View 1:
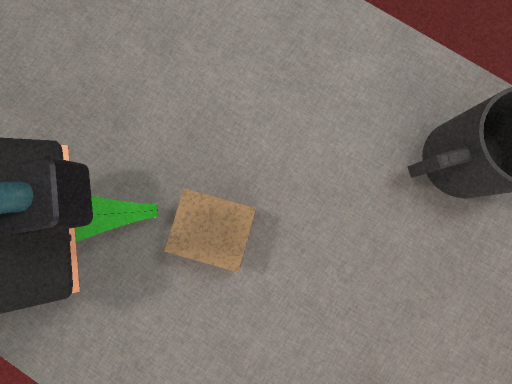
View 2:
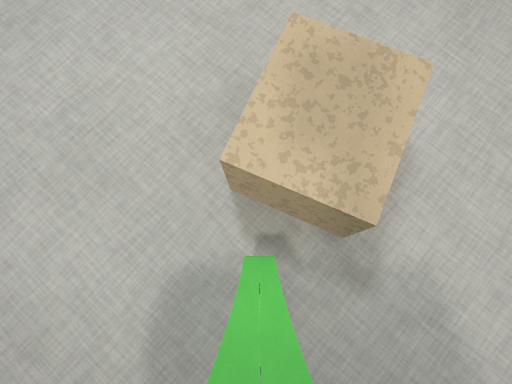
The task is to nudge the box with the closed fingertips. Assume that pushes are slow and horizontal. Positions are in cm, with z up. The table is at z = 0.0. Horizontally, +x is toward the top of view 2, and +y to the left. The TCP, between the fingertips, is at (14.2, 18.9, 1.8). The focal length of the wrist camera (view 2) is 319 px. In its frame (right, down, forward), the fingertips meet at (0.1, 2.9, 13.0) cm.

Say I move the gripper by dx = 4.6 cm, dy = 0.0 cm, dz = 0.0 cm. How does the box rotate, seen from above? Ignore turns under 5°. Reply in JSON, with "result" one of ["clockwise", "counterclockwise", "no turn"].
{"result": "clockwise"}

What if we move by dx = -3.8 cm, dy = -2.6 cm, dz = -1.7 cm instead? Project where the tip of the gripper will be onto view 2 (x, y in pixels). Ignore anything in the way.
(320, 354)

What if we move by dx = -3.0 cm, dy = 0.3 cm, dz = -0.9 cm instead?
(253, 335)

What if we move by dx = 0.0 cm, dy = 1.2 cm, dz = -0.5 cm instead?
(231, 262)
